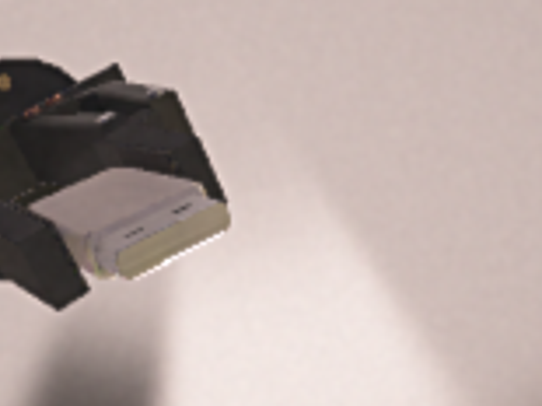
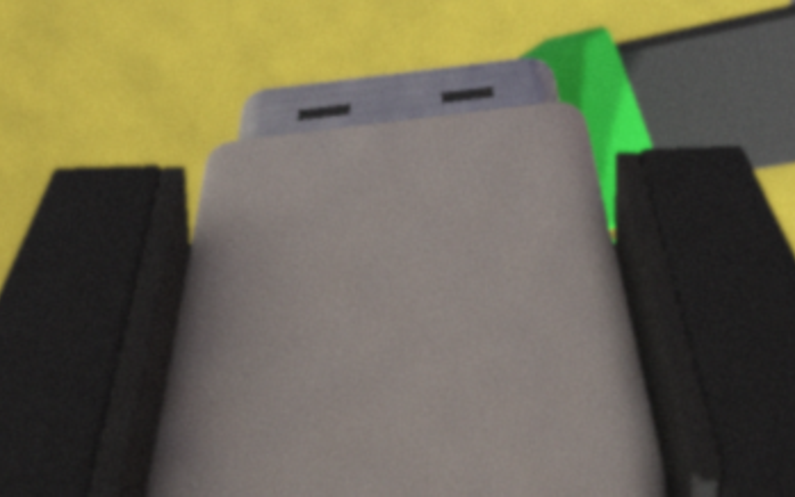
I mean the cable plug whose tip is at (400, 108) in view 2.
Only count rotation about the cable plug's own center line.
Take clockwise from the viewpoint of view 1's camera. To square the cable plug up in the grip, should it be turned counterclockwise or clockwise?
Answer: counterclockwise
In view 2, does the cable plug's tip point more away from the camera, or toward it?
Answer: away
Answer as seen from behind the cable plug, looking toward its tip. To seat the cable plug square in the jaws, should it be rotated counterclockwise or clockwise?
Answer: clockwise
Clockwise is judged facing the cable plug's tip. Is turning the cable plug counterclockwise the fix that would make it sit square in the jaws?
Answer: yes
